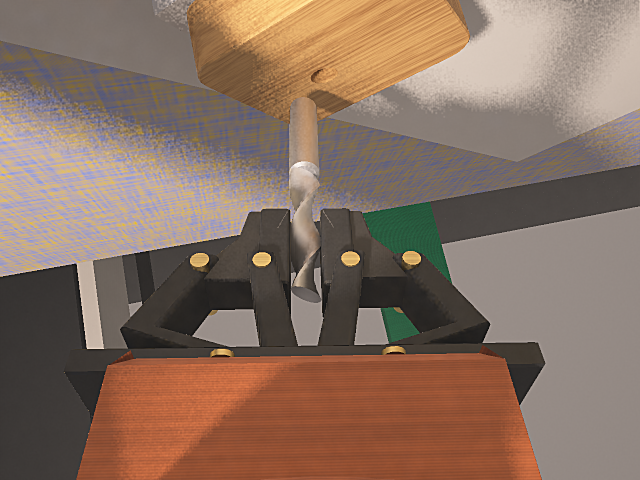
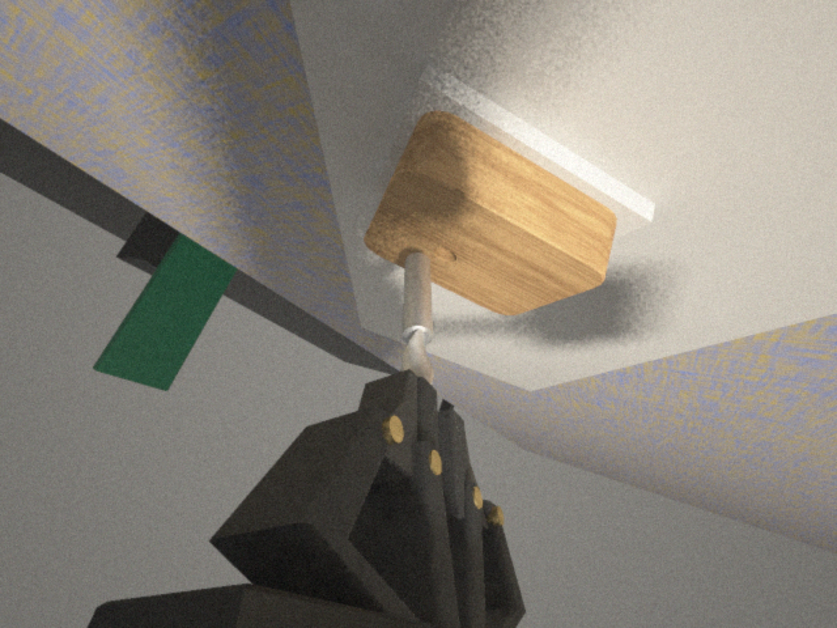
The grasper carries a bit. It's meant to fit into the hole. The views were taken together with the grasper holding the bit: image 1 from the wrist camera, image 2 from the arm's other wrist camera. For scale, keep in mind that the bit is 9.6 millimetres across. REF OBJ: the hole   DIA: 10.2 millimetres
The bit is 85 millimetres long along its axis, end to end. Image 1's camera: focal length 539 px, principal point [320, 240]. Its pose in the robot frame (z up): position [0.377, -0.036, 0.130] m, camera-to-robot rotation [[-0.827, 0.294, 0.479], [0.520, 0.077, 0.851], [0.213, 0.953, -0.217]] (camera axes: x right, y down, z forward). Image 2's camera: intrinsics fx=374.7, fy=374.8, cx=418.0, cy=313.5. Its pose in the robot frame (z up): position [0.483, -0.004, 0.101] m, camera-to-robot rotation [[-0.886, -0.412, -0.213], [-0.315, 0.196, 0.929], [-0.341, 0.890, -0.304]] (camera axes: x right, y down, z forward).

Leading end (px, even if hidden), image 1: [303, 107]
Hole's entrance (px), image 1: [324, 75]
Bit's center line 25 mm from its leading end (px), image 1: [303, 149]
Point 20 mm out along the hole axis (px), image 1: [336, 125]
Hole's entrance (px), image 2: [444, 254]
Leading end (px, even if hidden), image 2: [417, 261]
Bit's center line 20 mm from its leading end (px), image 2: [417, 297]
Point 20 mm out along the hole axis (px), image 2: [427, 299]
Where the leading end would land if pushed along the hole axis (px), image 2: [426, 240]
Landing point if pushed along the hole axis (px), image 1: [297, 84]

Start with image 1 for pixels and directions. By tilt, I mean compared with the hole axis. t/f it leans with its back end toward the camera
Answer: true

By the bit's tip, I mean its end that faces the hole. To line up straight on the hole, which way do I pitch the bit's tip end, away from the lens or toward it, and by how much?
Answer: Toward the lens, 32°

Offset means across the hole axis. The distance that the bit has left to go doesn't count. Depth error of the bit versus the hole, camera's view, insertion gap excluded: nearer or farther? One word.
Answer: farther

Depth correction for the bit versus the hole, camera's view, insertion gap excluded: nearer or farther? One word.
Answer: nearer

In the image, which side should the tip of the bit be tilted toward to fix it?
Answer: Left

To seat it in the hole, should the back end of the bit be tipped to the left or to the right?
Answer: right

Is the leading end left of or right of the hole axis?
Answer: Left

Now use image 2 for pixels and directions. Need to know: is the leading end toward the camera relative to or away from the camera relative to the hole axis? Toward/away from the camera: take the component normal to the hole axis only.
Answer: Toward

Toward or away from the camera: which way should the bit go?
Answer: Away from the camera
